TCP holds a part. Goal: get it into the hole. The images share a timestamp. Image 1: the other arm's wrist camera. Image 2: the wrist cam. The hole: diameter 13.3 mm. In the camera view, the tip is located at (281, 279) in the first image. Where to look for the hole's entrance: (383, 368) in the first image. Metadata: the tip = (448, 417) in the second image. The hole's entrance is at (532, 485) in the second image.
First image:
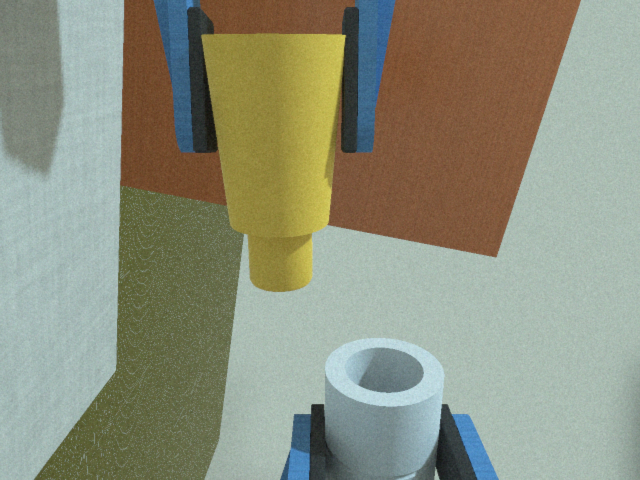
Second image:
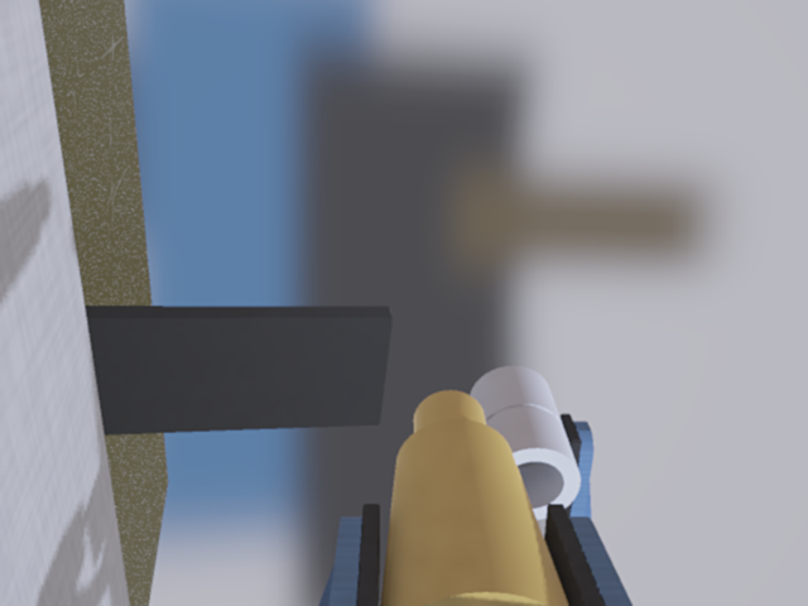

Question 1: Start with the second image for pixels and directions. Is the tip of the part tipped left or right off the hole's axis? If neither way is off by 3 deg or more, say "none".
none

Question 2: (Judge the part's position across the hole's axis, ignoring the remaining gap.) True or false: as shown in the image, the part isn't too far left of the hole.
False

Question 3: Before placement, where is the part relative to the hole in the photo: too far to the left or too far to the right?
It's too far to the left.

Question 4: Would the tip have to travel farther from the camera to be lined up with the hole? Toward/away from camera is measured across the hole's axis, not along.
yes

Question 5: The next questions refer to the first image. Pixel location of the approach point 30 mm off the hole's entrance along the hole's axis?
(392, 197)

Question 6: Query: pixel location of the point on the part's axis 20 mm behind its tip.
(278, 184)

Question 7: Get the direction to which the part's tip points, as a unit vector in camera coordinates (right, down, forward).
[0.00, 0.94, 0.35]

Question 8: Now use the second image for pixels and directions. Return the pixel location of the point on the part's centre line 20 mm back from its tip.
(458, 498)

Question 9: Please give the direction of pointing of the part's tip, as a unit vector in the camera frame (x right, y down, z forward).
[-0.02, -0.48, 0.88]

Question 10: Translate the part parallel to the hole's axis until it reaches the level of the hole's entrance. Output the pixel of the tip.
(446, 396)

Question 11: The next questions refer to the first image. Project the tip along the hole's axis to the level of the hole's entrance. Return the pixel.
(282, 306)

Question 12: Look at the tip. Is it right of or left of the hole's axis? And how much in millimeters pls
19.1 mm left

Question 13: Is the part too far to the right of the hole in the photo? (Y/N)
N
